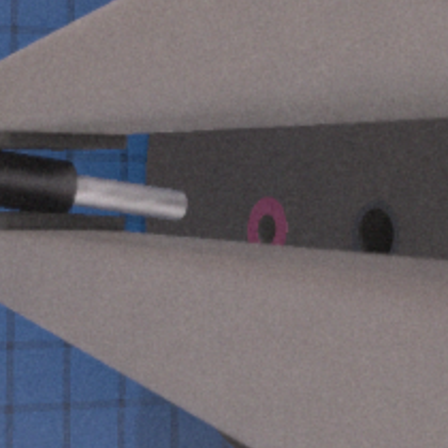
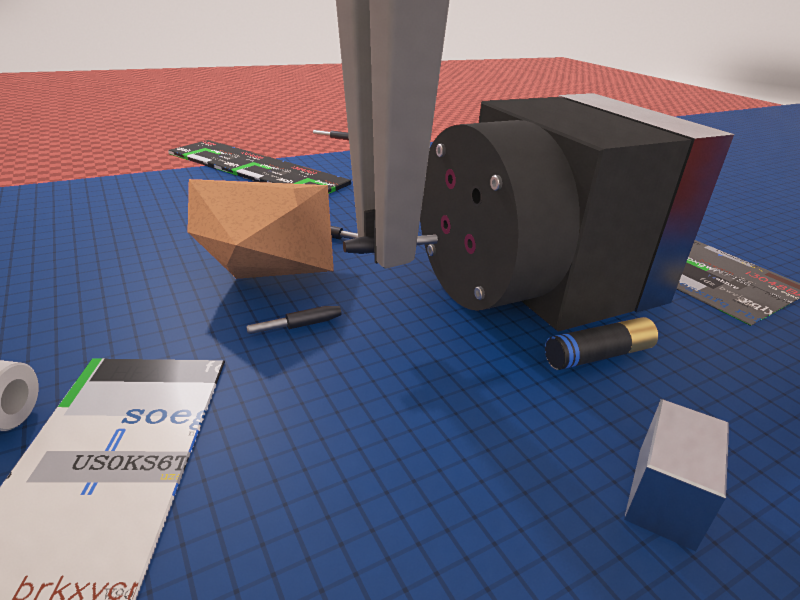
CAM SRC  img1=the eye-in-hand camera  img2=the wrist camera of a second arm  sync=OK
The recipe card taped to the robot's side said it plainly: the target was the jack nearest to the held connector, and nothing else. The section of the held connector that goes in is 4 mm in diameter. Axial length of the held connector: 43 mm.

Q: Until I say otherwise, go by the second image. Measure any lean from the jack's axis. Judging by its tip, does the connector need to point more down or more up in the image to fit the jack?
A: up
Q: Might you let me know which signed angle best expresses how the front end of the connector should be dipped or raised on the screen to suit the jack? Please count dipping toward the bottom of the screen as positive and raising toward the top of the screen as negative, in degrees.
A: -4°
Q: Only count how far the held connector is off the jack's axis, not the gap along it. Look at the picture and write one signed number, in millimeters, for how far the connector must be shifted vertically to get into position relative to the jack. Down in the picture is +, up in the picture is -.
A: +5 mm
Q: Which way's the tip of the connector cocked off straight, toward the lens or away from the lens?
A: Toward
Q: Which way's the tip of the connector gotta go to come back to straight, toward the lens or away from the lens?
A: Away
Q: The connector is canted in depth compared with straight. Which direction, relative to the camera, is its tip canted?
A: Toward the camera
